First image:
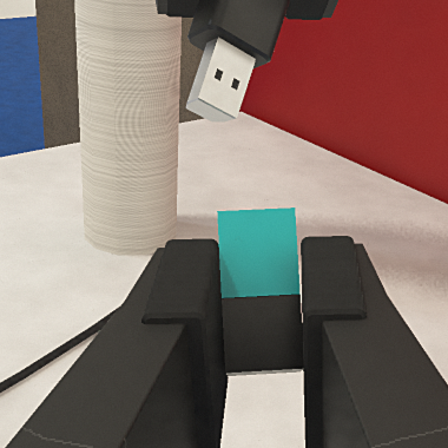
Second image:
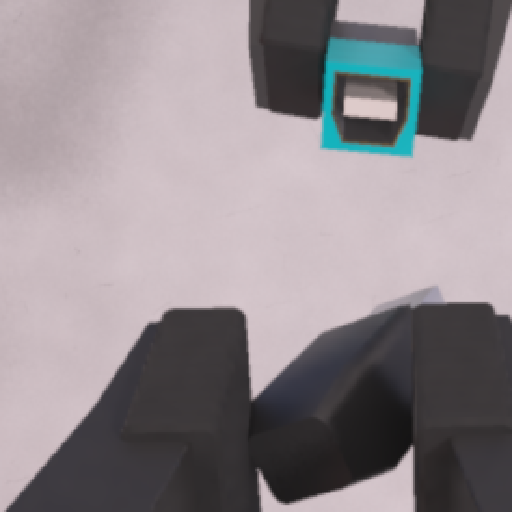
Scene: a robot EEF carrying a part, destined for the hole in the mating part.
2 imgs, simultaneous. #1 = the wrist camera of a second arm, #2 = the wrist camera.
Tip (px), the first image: (207, 112)
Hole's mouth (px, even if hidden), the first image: (256, 217)
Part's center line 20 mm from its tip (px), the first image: (241, 11)
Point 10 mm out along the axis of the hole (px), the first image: (252, 154)
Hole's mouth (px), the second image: (370, 110)
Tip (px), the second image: (420, 322)
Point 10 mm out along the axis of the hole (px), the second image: (370, 133)
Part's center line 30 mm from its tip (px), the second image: (320, 437)
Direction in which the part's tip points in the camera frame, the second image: [0.32, -0.44, 0.84]
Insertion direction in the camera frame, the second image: [-0.02, -0.48, 0.88]
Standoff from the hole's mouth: 23.5 mm
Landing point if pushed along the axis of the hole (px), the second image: (415, 249)
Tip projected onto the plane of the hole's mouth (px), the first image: (214, 242)

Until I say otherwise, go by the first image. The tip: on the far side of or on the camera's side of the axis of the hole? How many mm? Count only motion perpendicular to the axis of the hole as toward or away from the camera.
Far side, 17.6 mm

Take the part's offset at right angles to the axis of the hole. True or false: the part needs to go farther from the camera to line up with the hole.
False

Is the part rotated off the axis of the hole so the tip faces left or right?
Left

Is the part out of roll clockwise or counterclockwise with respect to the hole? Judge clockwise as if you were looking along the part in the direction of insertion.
Counterclockwise

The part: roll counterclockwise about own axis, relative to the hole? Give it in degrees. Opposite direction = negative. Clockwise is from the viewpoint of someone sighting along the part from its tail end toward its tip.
+31
